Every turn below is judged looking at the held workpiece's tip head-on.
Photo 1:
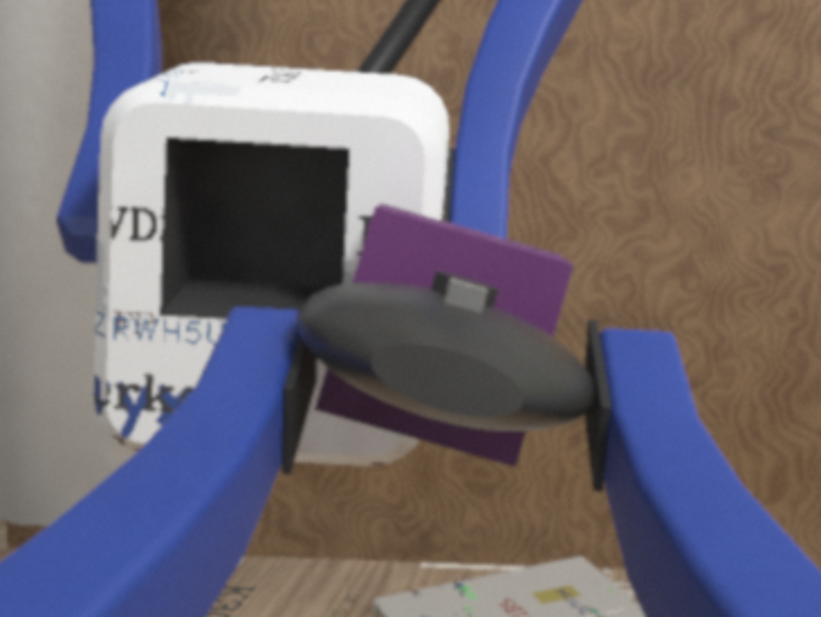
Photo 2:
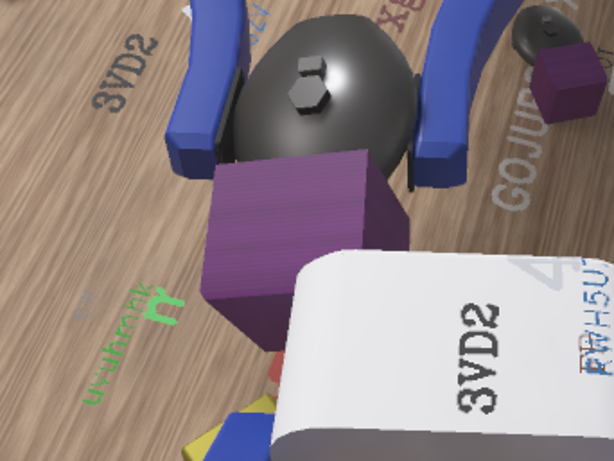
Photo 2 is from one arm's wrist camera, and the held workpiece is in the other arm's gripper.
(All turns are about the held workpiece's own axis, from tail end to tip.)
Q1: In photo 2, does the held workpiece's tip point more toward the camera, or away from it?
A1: Toward
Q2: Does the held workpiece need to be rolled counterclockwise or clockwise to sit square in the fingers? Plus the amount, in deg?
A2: 13 degrees clockwise
